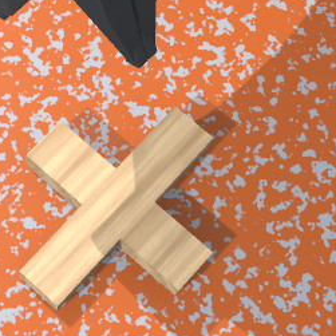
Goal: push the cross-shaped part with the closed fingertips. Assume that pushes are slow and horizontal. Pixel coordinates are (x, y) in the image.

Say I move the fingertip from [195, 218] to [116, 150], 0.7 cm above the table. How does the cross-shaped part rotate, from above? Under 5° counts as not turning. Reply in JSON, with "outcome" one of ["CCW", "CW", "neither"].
{"outcome": "CCW"}
